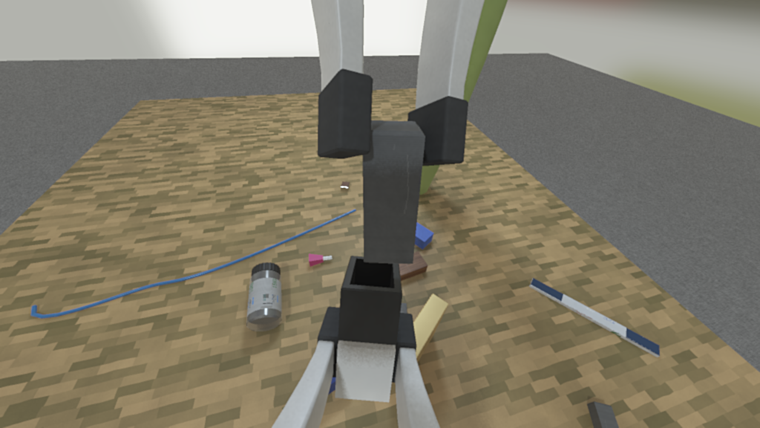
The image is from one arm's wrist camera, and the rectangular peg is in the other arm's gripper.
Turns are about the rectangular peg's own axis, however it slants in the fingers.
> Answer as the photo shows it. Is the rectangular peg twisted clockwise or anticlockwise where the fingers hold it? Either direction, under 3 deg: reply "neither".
clockwise

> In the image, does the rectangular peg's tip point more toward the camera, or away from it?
away
